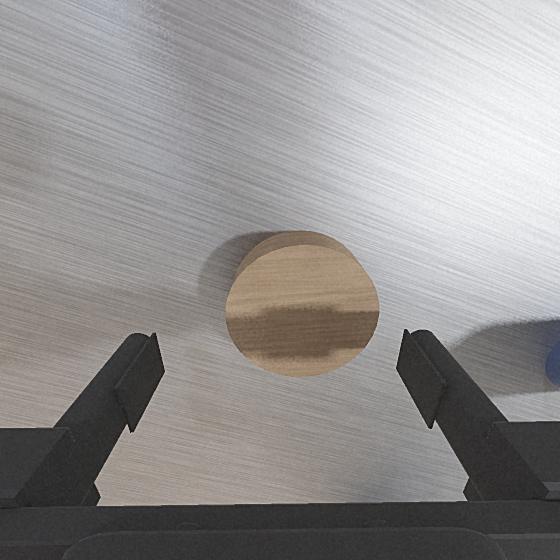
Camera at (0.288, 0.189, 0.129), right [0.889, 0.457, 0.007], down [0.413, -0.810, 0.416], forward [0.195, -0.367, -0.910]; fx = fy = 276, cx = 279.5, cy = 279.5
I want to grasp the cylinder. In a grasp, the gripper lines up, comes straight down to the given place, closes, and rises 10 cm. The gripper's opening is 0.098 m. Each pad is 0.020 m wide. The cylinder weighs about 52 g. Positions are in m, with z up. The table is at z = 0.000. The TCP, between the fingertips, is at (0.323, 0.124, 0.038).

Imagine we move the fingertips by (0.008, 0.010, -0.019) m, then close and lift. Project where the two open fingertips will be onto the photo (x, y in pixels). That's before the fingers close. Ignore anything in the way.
(199, 316) and (410, 313)

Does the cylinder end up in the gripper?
Yes.
